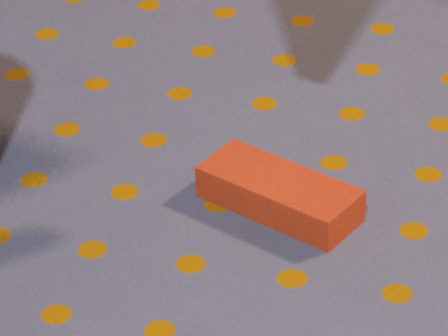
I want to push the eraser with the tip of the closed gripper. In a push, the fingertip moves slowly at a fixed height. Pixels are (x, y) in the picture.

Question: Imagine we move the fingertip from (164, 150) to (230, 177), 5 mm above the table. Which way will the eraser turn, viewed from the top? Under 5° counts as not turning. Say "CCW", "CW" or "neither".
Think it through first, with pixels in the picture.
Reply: In the picture, it goes mostly right.
The center of mass is at (279, 193).
The push's line passes through the center of mass.
Pushing right, through the center of mass, slides it with almost no turn.
Answer: neither
